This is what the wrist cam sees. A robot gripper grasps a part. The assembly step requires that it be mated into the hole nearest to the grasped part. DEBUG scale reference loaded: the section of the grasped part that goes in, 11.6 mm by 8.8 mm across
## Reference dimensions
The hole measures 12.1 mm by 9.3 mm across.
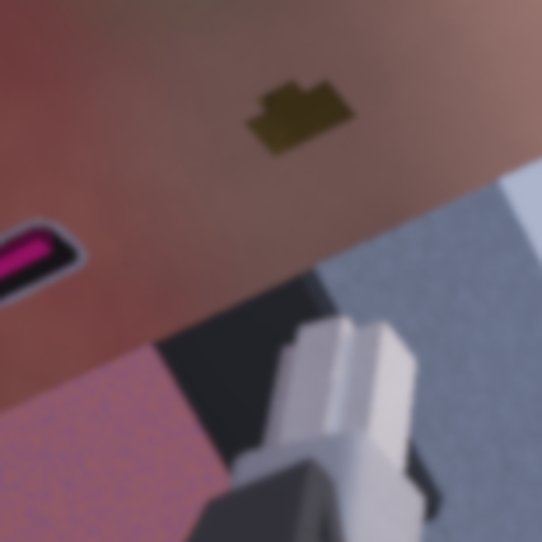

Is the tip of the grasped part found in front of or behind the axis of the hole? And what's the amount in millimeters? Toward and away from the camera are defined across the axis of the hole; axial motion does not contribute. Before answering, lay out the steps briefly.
Tip at [349, 352], hole at [300, 119]
Gap along the axis ≈ 38.6 mm
Pushed straight in, it lands at [329, 107]
Its miss has a component of 10.2 px toward the viewer
Scale that way ≈ 6.31 px/mm
Offset = 10.2 / 6.31 = 1.6 mm
So: in front, 1.6 mm

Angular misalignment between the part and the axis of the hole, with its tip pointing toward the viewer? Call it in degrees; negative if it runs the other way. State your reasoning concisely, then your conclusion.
If it were straight, the part would be seen about 50° from end-on
It's seen about 52° from end-on
Its tail end leans 52 - 50 = 2° away from the viewer, so its tip points toward the viewer
So: +2

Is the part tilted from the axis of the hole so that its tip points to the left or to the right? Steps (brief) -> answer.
Tip at [349, 352]
10 mm back along its center line: [336, 434]
If it were straight, that would be at [355, 433]
The difference has a component of 19.2 px to the left
At about 10.45 px/mm, that's 19.2 / 10.45 = 1.8 mm
Its tail end leans asin(1.8 / 10) = 10° that way, so its tip points to the right
So: right
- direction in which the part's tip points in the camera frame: [0.10, -0.71, 0.69]
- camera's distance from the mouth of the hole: 16.7 cm
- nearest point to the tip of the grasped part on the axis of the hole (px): [314, 365]
